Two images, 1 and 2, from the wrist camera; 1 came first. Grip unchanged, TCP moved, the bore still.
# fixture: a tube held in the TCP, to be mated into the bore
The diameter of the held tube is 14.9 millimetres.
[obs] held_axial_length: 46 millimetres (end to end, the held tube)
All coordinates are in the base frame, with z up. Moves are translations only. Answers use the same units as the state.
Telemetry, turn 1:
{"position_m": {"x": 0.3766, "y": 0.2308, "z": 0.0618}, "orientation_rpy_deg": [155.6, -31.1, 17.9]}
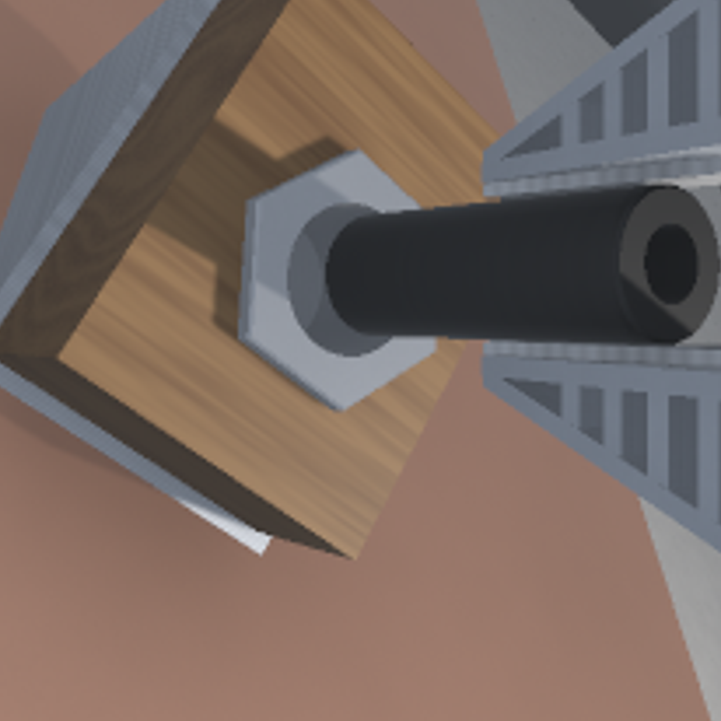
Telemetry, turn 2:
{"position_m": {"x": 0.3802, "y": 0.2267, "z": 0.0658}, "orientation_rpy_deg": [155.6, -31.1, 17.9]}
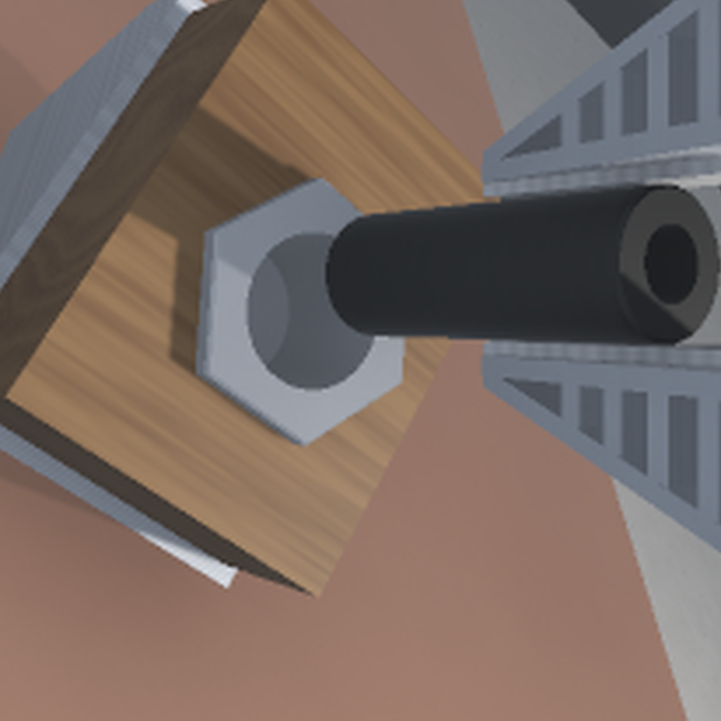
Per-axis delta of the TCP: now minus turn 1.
{"x": 0.0036, "y": -0.0041, "z": 0.0040}
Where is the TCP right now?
{"x": 0.3802, "y": 0.2267, "z": 0.0658}
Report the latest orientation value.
[155.6, -31.1, 17.9]
